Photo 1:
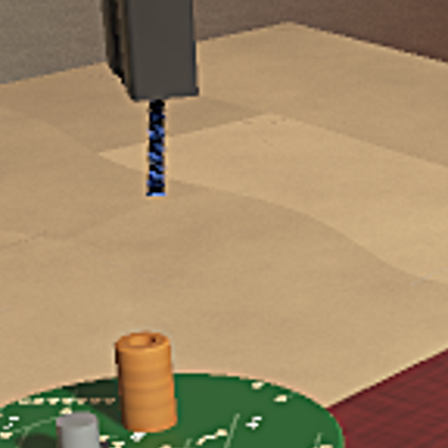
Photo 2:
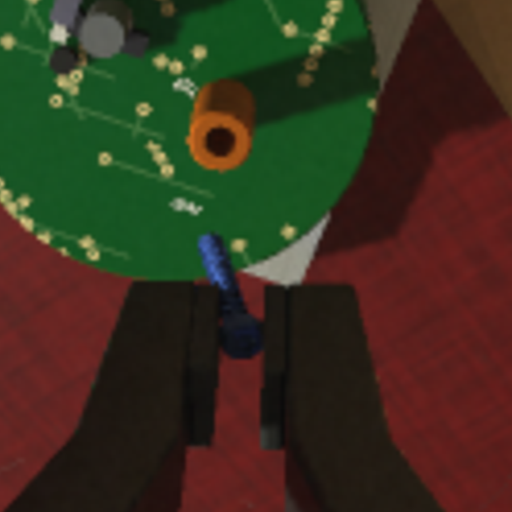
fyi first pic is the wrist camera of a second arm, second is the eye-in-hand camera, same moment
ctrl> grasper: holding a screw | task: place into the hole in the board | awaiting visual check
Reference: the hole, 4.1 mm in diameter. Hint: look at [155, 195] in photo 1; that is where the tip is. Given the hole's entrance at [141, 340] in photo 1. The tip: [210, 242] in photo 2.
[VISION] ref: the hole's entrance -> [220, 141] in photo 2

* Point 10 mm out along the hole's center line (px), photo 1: [135, 275]
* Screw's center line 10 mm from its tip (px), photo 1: [156, 124]
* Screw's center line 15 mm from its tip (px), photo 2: [236, 320]
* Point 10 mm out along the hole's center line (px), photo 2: [216, 172]
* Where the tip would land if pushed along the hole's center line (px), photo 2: [219, 170]
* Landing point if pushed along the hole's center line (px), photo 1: [168, 337]
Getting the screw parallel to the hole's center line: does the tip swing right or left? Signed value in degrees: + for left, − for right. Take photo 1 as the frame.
-6
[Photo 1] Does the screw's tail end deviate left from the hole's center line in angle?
No
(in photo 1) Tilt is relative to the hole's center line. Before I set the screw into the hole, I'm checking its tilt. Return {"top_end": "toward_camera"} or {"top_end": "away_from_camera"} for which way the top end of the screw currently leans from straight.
{"top_end": "away_from_camera"}
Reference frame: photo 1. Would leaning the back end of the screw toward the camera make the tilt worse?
No
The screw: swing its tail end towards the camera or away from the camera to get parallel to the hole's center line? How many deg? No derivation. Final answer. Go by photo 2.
Towards, 6 degrees
